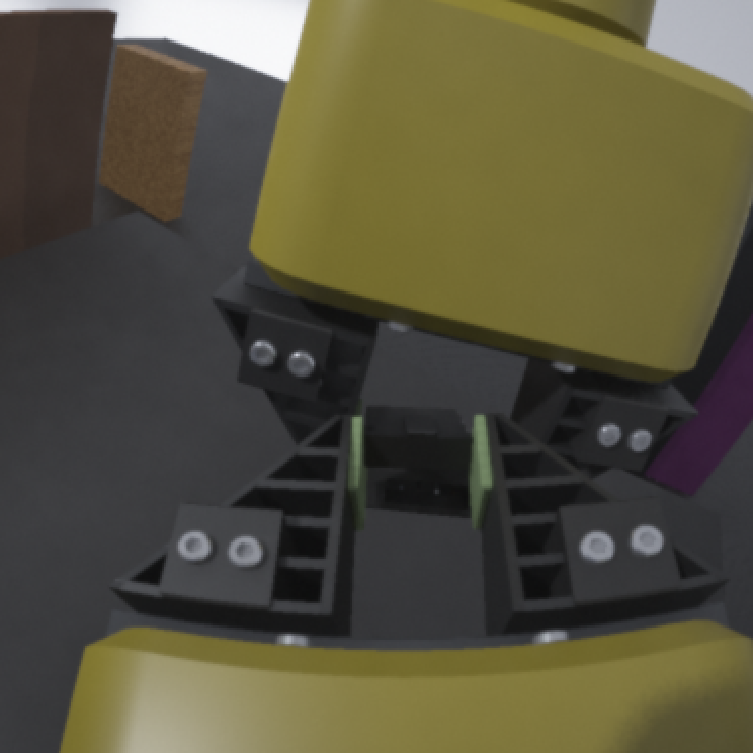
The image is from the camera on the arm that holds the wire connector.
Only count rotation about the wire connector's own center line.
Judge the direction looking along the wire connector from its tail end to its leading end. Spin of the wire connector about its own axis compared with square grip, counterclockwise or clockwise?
Clockwise
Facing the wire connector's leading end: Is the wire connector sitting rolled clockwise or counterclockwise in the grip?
Counterclockwise
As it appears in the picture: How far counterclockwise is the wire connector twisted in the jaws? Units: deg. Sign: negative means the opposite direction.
-6
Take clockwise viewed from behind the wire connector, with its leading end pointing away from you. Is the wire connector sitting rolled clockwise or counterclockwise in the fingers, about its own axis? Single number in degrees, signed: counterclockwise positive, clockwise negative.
-6
